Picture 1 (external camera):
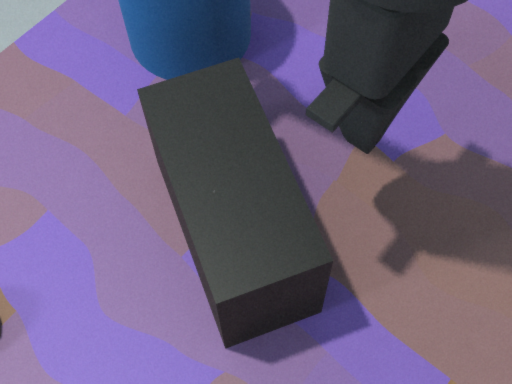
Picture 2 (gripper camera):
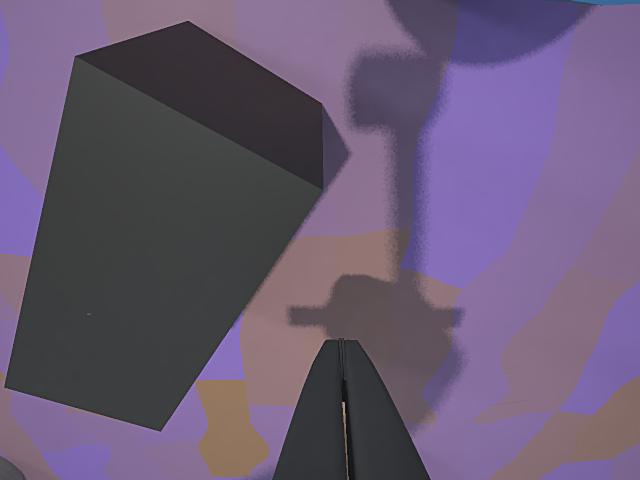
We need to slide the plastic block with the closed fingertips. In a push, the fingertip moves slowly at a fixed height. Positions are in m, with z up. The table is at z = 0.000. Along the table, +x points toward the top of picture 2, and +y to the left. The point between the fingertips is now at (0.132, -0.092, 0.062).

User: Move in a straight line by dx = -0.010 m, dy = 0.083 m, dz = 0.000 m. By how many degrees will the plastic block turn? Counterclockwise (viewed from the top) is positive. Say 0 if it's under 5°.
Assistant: -24
